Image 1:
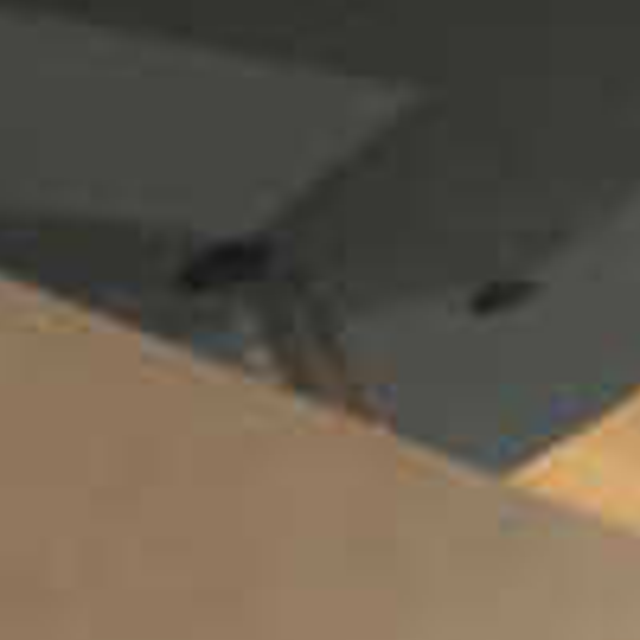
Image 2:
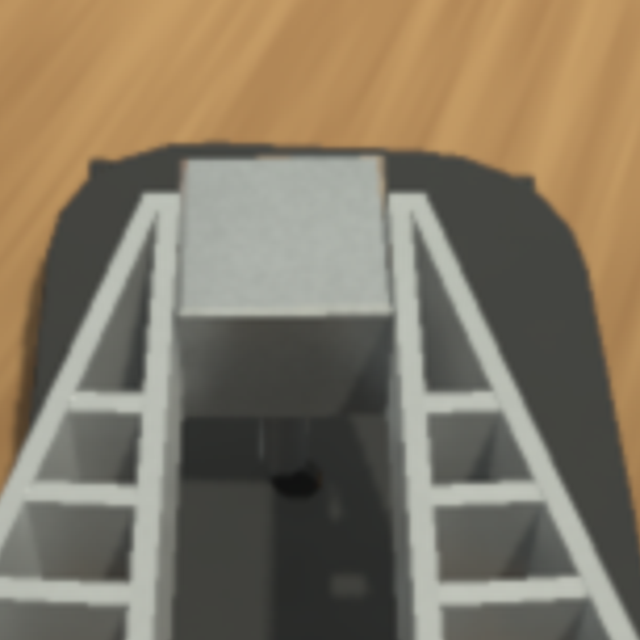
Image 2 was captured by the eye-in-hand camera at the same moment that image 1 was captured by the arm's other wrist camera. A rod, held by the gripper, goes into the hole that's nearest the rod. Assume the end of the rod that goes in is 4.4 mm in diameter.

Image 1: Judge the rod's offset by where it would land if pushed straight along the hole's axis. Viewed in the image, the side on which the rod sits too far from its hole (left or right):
Right
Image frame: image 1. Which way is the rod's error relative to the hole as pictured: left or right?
Right
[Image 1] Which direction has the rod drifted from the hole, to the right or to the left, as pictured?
It has drifted to the right.
